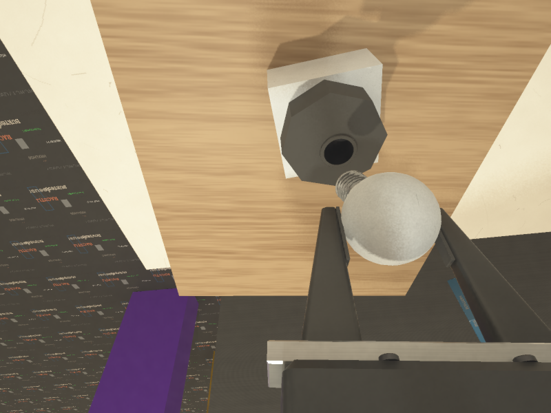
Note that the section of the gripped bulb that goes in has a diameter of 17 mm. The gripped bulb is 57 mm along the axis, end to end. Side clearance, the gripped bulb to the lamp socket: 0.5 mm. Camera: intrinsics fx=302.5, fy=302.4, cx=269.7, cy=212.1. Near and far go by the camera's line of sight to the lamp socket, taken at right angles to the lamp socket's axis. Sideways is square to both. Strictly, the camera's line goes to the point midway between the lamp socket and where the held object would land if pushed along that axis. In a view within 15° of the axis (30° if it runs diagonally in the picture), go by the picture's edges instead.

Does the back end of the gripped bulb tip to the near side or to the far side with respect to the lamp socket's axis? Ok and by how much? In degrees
10.6° to the near side
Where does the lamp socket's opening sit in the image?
(338, 152)
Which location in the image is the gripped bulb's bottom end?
(350, 185)
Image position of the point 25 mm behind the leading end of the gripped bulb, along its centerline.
(372, 204)
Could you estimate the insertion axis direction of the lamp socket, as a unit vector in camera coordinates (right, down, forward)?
[-0.02, -0.67, 0.75]
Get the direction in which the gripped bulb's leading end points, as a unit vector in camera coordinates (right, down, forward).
[-0.17, -0.43, 0.89]
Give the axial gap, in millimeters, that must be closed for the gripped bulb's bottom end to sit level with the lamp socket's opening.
34.0 mm
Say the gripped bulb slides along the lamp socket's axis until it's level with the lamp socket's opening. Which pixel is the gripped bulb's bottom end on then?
(337, 151)
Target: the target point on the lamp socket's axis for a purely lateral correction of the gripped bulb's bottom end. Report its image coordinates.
(351, 185)
